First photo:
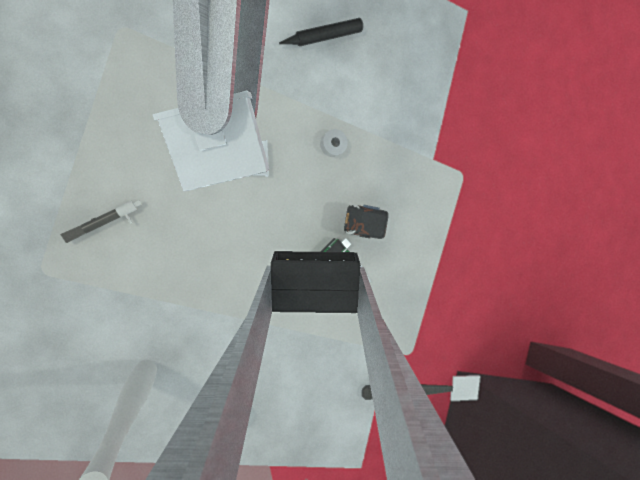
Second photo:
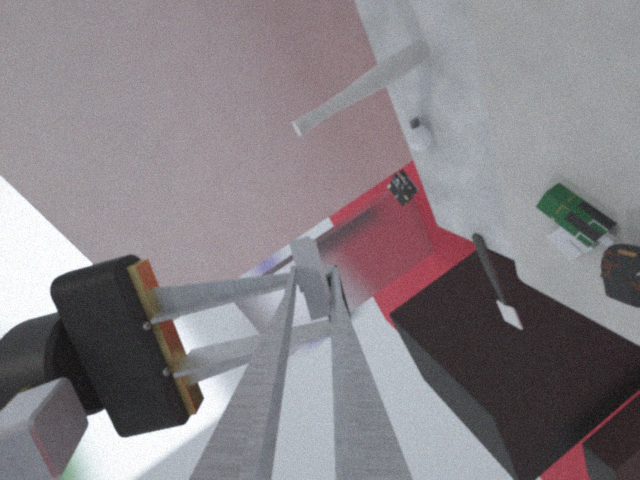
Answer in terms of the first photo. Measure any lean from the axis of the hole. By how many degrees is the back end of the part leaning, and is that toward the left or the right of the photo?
13.9°, toward the left.

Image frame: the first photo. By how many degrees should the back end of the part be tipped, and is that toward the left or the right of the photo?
13.9°, toward the right.

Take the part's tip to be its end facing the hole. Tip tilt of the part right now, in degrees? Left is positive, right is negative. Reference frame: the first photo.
-13.9°

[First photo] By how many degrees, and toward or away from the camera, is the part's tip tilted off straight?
3.2 degrees, toward the camera.

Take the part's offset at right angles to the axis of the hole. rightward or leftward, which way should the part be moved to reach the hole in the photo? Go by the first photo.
rightward

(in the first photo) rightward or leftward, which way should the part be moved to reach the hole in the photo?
rightward
